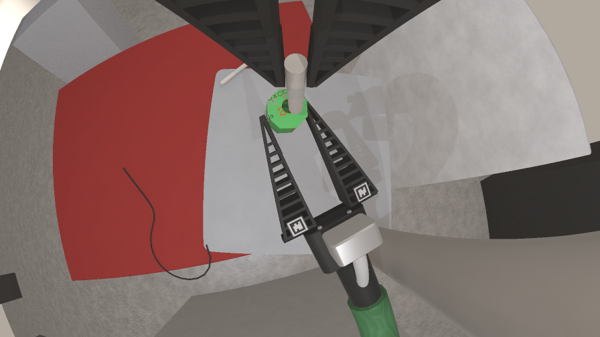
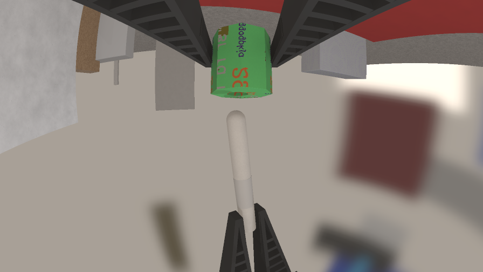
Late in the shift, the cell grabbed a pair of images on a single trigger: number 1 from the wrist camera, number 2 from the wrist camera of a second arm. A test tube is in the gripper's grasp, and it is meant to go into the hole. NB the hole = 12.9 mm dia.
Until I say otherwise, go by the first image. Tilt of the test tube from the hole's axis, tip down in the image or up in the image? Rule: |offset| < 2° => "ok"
down
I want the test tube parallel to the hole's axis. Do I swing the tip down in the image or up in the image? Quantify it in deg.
up, 4°
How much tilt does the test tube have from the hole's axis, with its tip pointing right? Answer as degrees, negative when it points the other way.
8
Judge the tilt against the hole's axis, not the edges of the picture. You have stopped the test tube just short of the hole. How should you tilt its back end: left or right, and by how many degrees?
Right, 8°
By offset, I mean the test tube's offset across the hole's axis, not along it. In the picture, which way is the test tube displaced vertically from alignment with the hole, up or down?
Down
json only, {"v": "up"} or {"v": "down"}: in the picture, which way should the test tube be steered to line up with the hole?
{"v": "up"}
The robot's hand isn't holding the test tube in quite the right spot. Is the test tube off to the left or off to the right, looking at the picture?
It's off to the right.
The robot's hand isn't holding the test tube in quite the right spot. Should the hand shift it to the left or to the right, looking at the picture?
It should shift it to the left.
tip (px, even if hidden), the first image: [295, 109]
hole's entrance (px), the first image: [289, 106]
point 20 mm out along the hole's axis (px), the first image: [292, 100]
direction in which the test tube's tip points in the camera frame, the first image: [-0.02, 0.02, 1.00]
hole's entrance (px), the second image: [237, 94]
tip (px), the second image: [234, 110]
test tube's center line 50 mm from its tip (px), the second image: [243, 190]
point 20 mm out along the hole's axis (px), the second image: [237, 127]
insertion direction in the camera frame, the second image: [0.00, -1.00, -0.05]
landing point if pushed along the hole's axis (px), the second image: [235, 92]
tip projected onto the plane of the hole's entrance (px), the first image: [293, 111]
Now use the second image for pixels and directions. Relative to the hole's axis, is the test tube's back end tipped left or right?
right
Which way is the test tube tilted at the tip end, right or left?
Left
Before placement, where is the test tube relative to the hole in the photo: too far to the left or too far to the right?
It's too far to the left.
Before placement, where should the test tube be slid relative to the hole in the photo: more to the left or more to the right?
It should be slid more to the right.
